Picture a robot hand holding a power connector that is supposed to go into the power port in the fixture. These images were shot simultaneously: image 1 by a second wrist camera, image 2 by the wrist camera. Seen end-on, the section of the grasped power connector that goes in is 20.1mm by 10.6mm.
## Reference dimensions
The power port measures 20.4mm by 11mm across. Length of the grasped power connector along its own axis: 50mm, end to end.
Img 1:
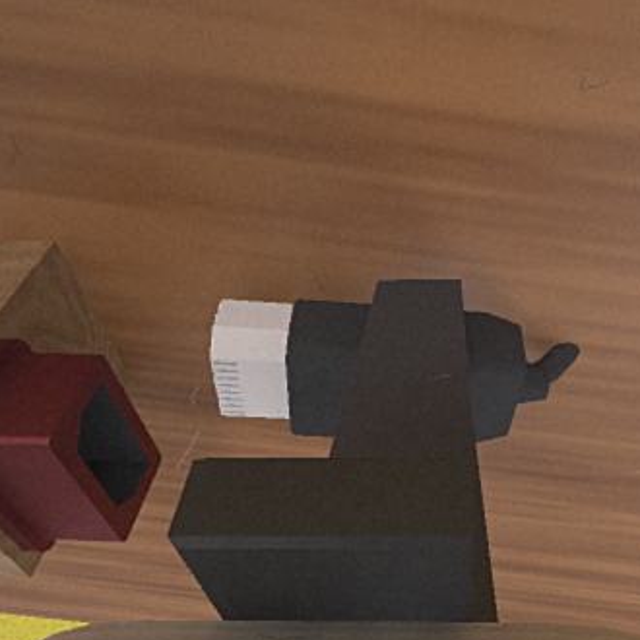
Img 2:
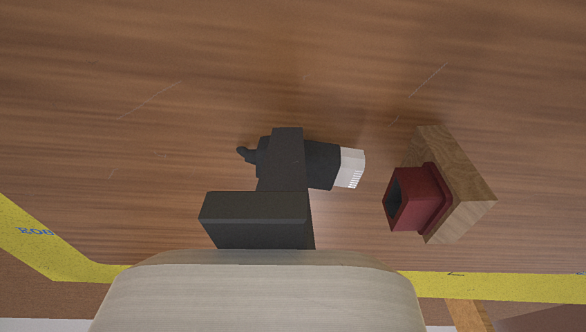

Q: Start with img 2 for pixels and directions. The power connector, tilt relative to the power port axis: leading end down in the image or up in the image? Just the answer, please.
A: down
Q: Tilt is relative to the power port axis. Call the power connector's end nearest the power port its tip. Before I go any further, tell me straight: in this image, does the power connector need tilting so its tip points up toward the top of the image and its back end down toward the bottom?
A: Yes
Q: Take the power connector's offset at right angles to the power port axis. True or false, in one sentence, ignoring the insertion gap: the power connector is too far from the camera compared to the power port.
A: True, it is too far from the camera.
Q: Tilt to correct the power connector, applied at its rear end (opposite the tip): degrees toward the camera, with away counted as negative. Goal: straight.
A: -4°
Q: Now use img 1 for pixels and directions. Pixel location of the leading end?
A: (221, 364)
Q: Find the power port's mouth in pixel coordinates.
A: (113, 451)
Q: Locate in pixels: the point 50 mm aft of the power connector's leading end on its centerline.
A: (511, 381)
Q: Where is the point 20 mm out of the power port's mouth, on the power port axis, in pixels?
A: (241, 455)
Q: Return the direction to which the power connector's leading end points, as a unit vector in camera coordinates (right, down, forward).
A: [-0.99, -0.06, -0.12]
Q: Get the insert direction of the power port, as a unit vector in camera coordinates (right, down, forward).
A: [-1.00, -0.02, 0.06]
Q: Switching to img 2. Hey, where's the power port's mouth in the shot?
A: (393, 200)
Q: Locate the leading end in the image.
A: (358, 171)
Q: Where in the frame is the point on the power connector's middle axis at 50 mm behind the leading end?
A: (258, 157)
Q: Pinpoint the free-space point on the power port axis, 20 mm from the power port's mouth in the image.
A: (348, 202)
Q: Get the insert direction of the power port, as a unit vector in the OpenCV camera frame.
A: [1.00, -0.04, -0.01]
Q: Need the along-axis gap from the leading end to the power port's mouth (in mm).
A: 11.7 mm
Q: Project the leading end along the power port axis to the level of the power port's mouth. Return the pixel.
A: (382, 170)
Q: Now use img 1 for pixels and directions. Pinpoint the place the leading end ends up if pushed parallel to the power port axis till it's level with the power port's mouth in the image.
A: (154, 363)
